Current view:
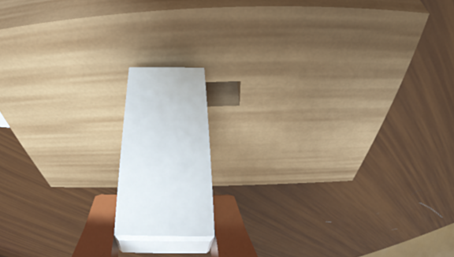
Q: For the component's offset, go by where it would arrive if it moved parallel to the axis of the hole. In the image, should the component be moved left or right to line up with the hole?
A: Right
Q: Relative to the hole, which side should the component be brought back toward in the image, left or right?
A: Right
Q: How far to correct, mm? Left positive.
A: -9 mm
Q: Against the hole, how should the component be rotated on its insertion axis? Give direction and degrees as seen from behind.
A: Anticlockwise 7°
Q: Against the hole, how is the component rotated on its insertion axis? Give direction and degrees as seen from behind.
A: Clockwise 7°
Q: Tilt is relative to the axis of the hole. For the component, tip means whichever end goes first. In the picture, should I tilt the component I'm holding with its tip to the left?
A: No
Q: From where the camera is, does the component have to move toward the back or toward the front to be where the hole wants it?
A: back
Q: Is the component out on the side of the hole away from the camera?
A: No
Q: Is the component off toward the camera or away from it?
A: toward
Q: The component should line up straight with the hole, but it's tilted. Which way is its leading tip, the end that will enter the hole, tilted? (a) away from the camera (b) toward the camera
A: b
